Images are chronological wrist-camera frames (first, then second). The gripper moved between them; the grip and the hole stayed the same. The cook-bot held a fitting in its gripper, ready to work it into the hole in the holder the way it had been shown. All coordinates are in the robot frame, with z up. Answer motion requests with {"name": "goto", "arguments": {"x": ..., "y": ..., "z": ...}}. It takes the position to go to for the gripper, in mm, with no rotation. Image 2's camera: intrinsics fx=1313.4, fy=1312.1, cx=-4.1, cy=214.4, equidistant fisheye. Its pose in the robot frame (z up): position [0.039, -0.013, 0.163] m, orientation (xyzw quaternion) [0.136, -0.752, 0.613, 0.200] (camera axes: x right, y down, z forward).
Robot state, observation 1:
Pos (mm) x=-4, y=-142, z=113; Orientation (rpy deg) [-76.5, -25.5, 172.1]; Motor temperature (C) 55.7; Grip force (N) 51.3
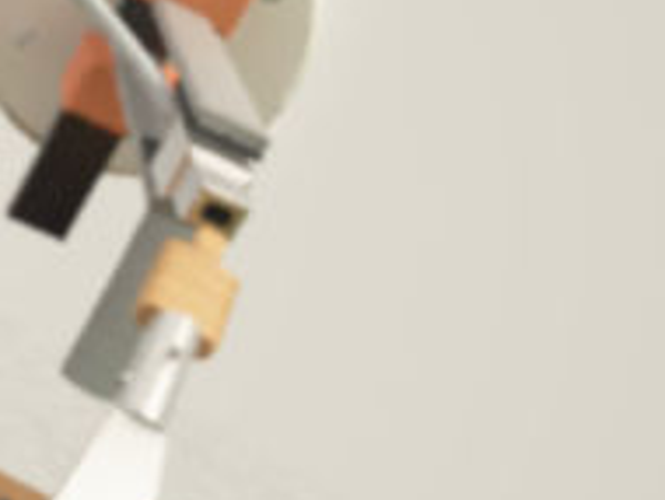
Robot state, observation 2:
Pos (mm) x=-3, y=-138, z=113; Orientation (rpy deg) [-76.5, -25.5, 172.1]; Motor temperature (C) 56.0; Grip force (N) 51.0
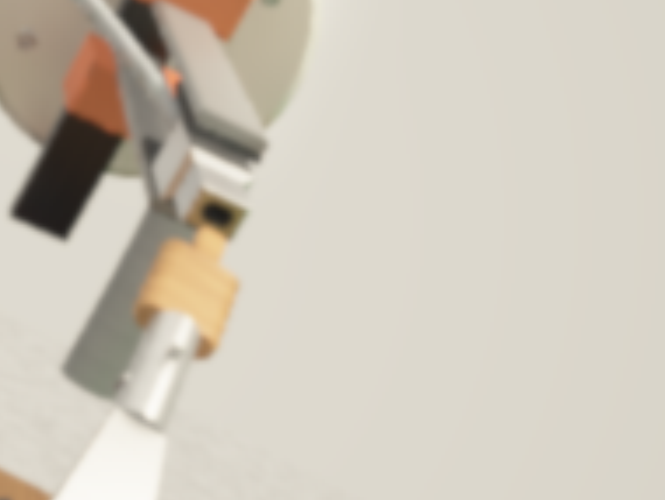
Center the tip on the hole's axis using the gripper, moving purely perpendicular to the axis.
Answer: {"name": "goto", "arguments": {"x": -5, "y": -138, "z": 114}}

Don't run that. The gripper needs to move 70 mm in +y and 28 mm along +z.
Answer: {"name": "goto", "arguments": {"x": -3, "y": -68, "z": 141}}

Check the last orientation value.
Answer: [-76.5, -25.5, 172.1]
